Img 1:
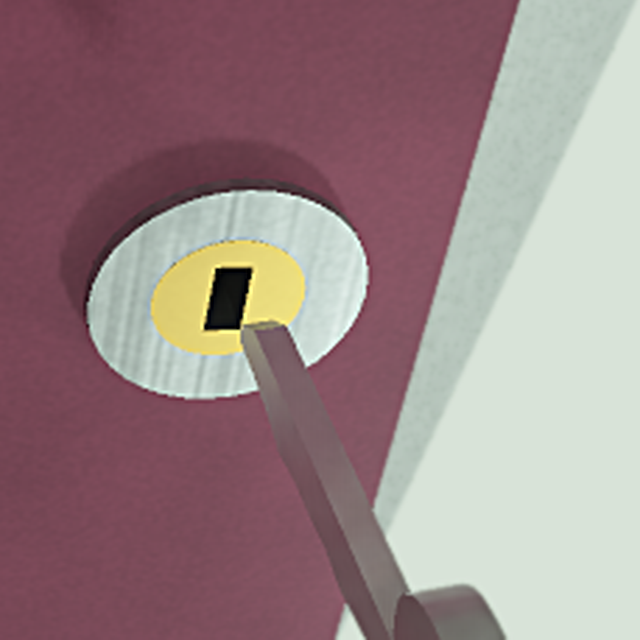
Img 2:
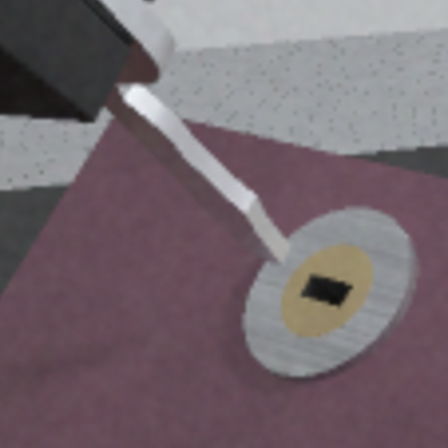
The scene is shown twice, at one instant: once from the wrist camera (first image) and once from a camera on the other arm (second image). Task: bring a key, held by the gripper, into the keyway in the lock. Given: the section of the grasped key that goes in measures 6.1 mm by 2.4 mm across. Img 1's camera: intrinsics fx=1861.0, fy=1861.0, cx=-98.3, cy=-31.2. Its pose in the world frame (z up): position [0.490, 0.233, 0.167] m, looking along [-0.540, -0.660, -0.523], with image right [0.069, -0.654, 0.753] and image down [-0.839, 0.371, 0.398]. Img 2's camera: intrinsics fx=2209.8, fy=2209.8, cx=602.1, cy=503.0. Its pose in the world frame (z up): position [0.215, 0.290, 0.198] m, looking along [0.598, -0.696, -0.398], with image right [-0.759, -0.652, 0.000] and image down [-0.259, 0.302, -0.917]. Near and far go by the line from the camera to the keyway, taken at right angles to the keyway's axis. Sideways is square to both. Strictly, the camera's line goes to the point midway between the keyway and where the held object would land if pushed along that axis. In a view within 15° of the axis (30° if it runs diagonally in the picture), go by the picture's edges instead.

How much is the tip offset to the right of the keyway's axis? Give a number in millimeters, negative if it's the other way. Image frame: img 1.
1.3
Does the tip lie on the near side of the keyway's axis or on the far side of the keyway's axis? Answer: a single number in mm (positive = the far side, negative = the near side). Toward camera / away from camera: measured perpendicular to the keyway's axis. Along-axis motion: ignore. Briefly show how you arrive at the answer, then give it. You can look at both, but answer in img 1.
Img 1: tip at (256, 331), keyway at (227, 298)
Img 2: tip at (281, 254), keyway at (326, 290)
Let g be the gap along the axis, d the offset away from img 1's camera, and s the offset to the right in img 1
s ≈ 1.3 mm
In img 1 it looks 2.9 mm out along the axis: 0.72 g + 0.69 d = 2.9
In img 2 it looks 6.3 mm out along the axis: 0.74 g - 0.49 d + 0.46 s = 6.3
Solving: g = 6.2 mm, d = -2.3 mm
Answer: -2.3
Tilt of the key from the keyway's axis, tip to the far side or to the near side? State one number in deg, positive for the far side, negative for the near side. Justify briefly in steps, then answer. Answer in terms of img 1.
If it were straight, the key would be seen about 48° from end-on
It's seen about 46° from end-on
Its back end leans 48 - 46 = 2° to the near side, so its tip points to the far side
Answer: 2
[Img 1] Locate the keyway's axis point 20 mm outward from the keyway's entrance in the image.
(296, 504)
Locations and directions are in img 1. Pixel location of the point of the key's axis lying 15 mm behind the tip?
(324, 483)
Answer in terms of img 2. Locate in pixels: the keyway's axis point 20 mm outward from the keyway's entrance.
(224, 190)
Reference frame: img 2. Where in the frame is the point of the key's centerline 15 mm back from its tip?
(200, 171)
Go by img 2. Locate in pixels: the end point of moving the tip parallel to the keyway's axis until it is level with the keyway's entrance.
(311, 283)
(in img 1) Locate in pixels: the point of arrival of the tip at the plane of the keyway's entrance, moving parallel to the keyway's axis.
(236, 273)
